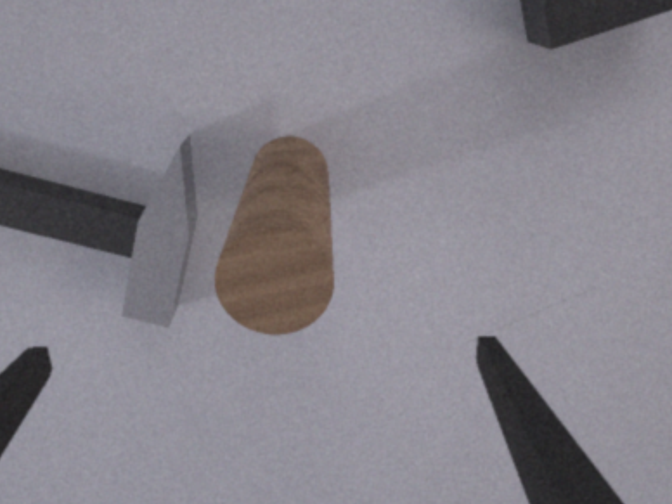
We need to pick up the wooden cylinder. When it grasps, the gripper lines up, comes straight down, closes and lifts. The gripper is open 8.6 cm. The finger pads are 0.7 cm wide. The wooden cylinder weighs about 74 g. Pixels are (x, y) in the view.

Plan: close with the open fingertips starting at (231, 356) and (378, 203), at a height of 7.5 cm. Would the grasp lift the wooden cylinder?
No.
